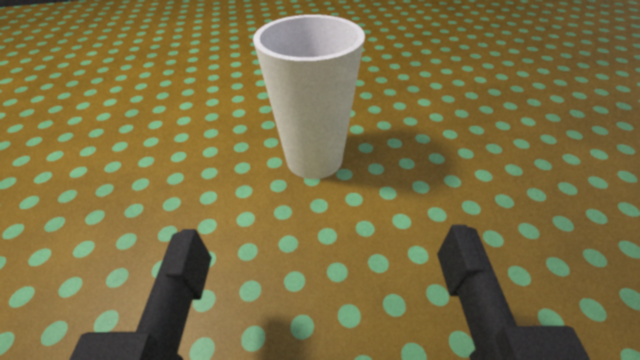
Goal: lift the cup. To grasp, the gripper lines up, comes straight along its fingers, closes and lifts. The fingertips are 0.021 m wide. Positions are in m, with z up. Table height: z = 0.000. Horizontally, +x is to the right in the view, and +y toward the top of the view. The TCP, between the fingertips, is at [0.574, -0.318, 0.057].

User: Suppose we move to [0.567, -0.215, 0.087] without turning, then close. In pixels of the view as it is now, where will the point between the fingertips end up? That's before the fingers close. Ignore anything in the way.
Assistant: [310, 64]

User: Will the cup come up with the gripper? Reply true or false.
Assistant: true

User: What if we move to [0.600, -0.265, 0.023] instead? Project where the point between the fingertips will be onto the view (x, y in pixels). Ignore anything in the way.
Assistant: [365, 197]

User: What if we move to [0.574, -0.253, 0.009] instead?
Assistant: [323, 198]

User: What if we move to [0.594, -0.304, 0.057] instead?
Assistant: [367, 214]
